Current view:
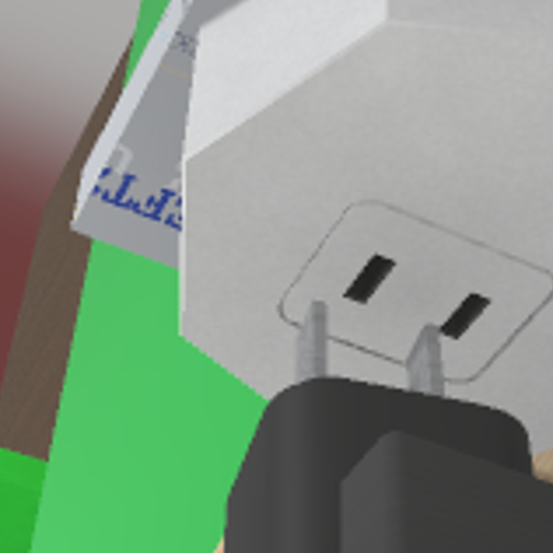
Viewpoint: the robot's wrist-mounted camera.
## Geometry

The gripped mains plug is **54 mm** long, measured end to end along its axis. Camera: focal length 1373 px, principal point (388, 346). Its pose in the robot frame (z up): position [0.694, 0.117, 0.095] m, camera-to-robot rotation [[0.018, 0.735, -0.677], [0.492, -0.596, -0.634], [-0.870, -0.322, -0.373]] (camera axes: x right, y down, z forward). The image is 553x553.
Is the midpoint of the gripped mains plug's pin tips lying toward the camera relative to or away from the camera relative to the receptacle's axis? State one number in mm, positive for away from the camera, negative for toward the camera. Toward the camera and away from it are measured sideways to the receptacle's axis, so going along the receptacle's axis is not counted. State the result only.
-4
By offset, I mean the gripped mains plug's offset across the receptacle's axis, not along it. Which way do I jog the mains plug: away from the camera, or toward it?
away
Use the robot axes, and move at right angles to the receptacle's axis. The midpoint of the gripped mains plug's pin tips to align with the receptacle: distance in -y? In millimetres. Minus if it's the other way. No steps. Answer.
1
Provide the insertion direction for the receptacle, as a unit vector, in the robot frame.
[-1.00, 0.00, 0.00]
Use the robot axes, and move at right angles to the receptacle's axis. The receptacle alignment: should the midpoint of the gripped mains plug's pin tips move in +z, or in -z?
-z
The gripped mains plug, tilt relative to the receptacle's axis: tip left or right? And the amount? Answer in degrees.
Left, 2°
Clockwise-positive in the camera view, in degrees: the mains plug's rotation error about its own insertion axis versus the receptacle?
-11°
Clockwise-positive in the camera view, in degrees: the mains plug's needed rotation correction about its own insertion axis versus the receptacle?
11°
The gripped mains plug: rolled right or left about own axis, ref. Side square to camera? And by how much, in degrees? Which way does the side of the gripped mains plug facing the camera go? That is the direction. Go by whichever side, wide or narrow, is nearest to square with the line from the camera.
Right, 20°
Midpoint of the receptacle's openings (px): (417, 298)
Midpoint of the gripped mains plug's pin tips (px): (367, 329)
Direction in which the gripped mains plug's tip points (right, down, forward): [-0.05, -0.73, 0.68]
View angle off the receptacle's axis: 45°
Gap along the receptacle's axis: 9 mm
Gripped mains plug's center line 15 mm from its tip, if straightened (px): (367, 437)
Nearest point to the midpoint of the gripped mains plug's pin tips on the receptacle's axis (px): (420, 354)
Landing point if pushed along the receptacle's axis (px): (366, 272)
